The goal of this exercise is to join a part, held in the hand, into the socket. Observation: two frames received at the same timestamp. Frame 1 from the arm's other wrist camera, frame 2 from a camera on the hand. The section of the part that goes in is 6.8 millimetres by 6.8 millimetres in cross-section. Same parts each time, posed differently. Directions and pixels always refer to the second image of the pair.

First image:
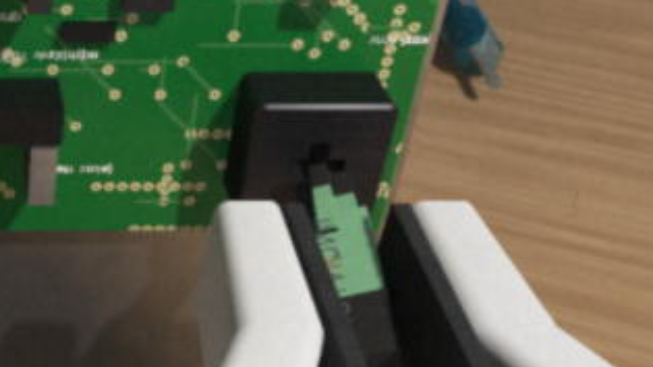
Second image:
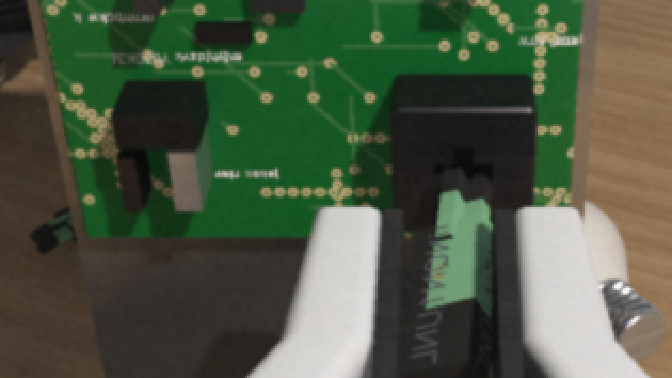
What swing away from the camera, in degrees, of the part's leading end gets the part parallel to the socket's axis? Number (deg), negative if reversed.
11.7
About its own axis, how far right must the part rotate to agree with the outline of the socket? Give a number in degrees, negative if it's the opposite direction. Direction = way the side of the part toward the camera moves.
25.2
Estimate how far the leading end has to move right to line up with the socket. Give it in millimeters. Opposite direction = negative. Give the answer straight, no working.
0.0
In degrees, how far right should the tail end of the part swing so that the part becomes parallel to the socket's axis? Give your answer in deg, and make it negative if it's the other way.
5.6
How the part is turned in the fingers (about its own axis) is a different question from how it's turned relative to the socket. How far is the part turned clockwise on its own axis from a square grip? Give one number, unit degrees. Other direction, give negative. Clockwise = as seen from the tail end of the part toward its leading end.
-25.7
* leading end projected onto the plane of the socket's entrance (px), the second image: (463, 173)

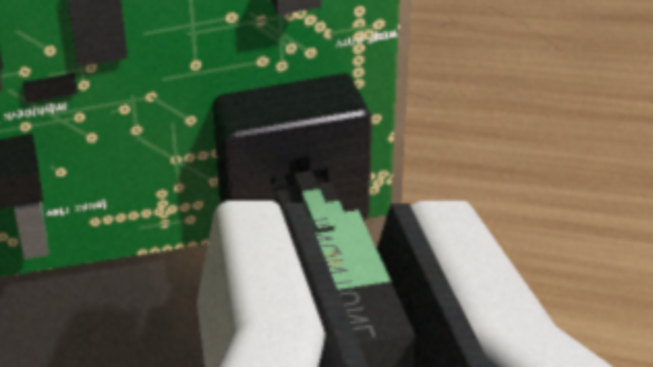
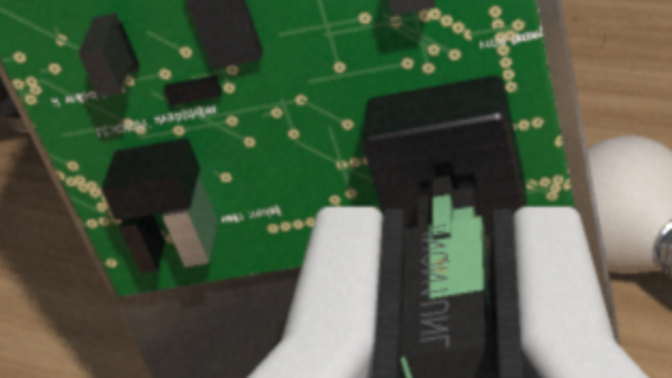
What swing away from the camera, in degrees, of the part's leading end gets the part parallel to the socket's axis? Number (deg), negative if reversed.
0.0
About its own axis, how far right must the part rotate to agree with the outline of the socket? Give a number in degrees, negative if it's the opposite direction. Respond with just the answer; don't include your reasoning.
0.0
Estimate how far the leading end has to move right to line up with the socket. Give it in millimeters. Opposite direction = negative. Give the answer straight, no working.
0.0
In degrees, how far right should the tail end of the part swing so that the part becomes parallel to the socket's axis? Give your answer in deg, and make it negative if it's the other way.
-0.3
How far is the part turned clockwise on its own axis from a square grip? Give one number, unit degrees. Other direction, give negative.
-12.0
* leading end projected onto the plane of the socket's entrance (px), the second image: (446, 187)

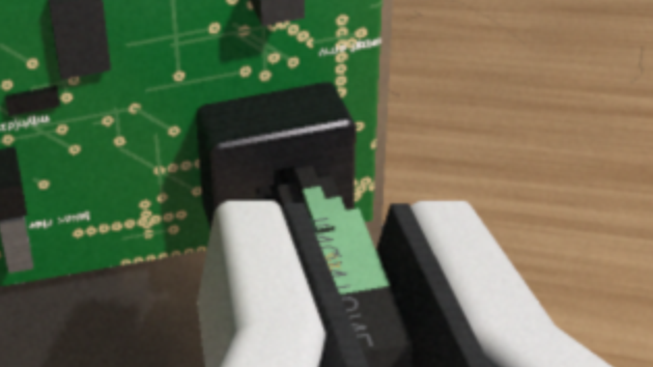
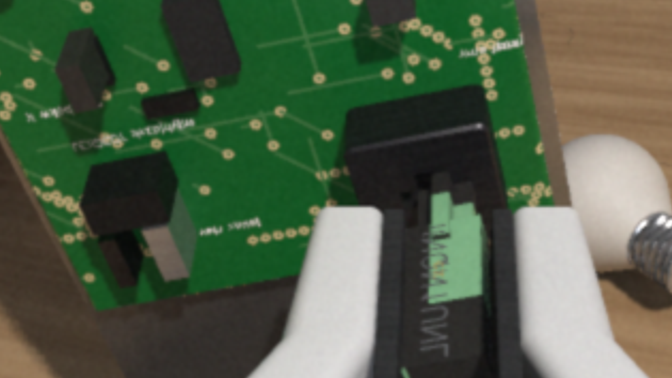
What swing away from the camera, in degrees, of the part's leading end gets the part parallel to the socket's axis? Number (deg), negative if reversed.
3.6
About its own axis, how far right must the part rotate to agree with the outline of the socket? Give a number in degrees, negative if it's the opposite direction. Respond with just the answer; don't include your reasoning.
2.6
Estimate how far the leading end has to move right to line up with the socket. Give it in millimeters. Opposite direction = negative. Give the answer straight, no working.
-2.2
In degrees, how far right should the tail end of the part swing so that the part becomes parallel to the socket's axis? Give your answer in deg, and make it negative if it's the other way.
1.8
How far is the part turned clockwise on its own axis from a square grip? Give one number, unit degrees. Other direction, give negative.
-14.2
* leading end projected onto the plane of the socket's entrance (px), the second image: (446, 187)

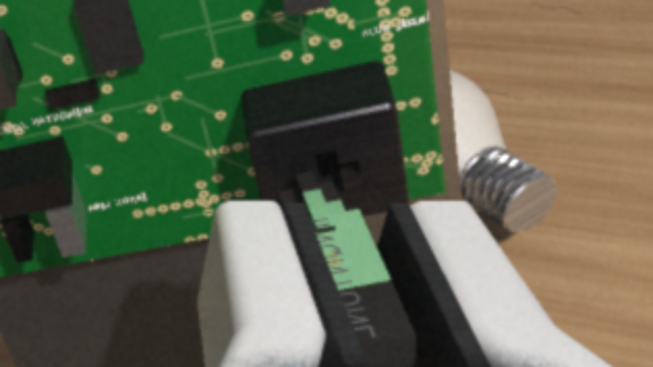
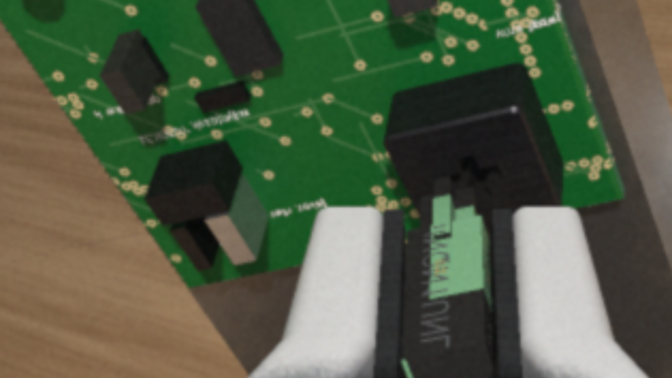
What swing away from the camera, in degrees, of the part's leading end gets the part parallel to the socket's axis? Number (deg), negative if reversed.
-5.5
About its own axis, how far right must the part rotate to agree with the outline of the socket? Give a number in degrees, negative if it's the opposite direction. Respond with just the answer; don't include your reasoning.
-5.1
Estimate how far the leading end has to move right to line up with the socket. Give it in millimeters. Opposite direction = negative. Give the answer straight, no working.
2.7
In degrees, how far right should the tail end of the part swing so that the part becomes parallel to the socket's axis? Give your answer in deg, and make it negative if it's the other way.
-4.7
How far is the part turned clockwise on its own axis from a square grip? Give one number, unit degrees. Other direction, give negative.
-15.0
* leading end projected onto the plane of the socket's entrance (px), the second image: (450, 188)
